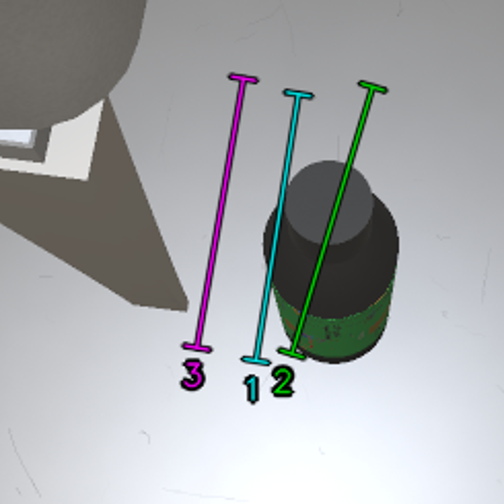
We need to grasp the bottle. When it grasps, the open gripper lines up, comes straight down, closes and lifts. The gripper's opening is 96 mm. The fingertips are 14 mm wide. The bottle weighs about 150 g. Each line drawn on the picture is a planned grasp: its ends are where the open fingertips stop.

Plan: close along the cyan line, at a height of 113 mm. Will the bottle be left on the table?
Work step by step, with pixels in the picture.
Open fingertips: [255, 360] and [298, 94]
Way in: clear.
The fingers overlap it by 24 mm from their tips.
They only catch its edge, so the first finger pushes it aside.
Answer: Yes
